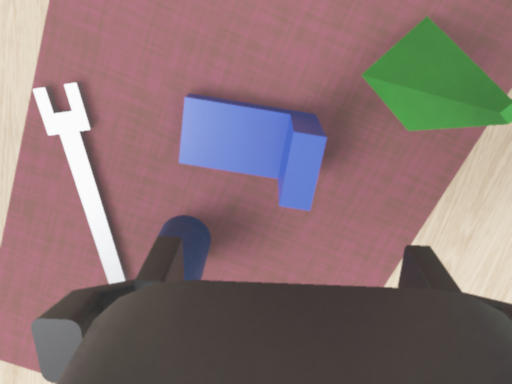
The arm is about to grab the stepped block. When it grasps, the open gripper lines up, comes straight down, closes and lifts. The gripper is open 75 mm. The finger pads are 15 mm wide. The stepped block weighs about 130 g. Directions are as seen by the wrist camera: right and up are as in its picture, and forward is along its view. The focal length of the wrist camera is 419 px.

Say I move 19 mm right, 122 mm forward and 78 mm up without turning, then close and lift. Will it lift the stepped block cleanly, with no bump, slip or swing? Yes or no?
No
